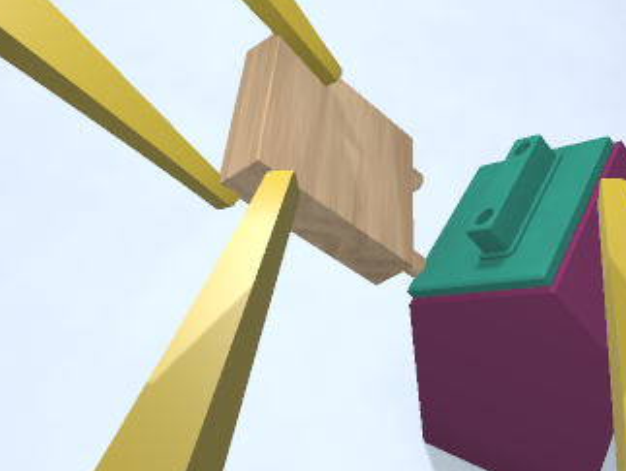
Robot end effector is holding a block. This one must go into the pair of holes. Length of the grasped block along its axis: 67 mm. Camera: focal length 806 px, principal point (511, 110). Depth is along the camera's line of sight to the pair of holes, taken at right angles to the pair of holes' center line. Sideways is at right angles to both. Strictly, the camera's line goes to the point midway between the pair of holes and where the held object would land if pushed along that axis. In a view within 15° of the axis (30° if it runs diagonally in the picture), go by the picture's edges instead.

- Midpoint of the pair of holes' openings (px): (503, 180)
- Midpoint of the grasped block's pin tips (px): (417, 223)
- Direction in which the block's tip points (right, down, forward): [0.56, 0.56, 0.61]
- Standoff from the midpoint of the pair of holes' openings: 1.73 cm
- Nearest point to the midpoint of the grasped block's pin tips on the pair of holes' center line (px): (473, 144)
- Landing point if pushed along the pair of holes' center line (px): (451, 260)
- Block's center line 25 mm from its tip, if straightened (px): (364, 166)
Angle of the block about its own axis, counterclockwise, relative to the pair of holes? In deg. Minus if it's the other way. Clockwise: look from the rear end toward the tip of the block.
24
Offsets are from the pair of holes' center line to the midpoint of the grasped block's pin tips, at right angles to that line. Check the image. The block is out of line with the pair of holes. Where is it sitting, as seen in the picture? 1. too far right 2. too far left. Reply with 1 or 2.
2
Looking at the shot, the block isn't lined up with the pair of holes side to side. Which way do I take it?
Right
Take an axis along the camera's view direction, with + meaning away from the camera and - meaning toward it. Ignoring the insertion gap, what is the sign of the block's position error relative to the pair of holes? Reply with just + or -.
-
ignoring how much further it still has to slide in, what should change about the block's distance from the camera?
make it farther
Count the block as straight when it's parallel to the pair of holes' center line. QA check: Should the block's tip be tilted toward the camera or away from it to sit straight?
The tip should be tilted 14° toward the camera.
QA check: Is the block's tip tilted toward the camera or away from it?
The tip is tilted 14° away from the camera.
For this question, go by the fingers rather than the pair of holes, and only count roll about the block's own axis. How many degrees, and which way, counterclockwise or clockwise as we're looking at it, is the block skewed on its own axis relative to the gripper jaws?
25 degrees counterclockwise
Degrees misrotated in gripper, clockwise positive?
-25°
